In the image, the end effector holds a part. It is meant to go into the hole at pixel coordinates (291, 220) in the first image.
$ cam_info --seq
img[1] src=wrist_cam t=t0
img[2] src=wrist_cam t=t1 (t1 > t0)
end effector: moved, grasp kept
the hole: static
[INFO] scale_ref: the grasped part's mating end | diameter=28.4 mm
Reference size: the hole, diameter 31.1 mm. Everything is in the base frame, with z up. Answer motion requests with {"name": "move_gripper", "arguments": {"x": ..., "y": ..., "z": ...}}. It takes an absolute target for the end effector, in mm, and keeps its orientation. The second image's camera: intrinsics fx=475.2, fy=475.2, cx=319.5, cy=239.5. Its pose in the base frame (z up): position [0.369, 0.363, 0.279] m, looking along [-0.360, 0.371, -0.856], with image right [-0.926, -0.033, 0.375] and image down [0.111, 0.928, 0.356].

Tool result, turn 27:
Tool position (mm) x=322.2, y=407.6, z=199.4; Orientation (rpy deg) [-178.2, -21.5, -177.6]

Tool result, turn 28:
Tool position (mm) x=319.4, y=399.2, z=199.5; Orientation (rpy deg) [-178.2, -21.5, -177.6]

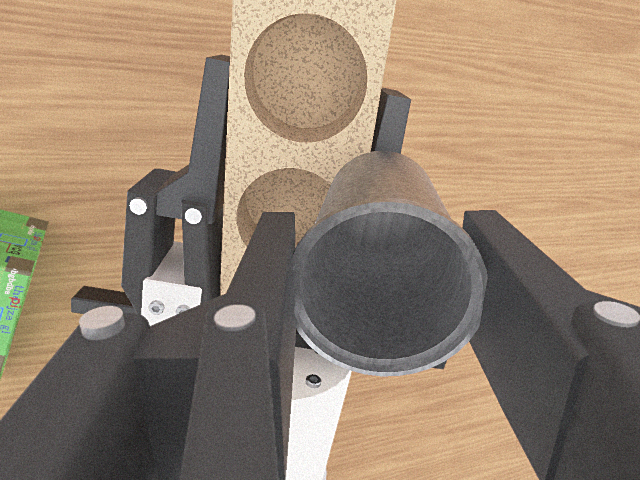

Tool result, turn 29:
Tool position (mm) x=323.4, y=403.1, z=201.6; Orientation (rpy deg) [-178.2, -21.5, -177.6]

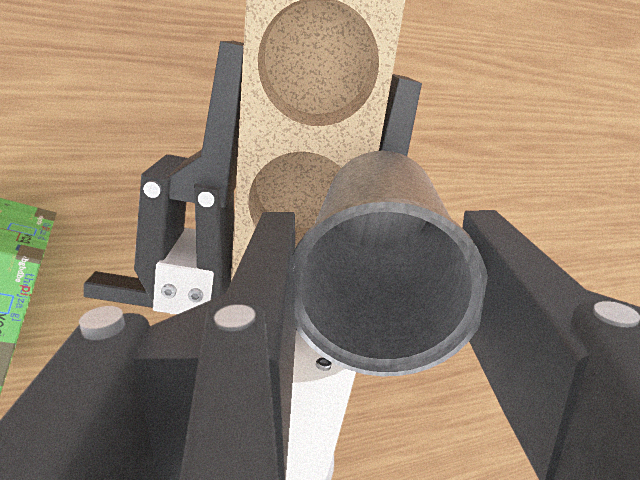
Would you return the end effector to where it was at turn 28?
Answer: {"name": "move_gripper", "arguments": {"x": 319.4, "y": 399.2, "z": 199.5}}
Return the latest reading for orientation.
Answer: [-178.2, -21.5, -177.6]
